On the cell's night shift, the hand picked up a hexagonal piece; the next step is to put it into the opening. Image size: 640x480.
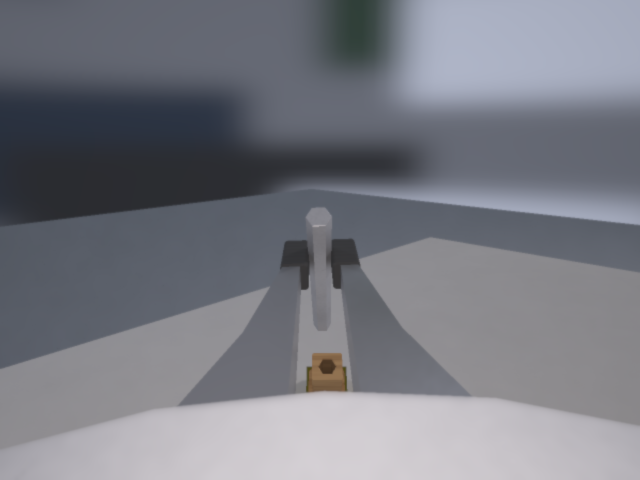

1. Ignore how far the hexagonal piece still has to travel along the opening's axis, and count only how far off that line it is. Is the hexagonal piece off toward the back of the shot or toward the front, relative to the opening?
Toward the back

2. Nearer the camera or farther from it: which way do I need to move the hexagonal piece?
Nearer the camera.

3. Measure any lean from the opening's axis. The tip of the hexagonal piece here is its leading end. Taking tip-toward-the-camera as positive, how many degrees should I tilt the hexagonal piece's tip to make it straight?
4 degrees

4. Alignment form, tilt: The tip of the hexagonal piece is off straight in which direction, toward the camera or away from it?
The tip is off straight by 4° away from the camera.

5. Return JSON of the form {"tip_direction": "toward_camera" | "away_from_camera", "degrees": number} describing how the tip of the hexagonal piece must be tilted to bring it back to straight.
{"tip_direction": "toward_camera", "degrees": 4}

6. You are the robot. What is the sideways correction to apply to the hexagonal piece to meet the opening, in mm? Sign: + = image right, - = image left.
+2.5 mm

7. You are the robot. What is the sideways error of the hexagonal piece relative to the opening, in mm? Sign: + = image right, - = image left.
-2.5 mm

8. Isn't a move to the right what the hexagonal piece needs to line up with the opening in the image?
Yes
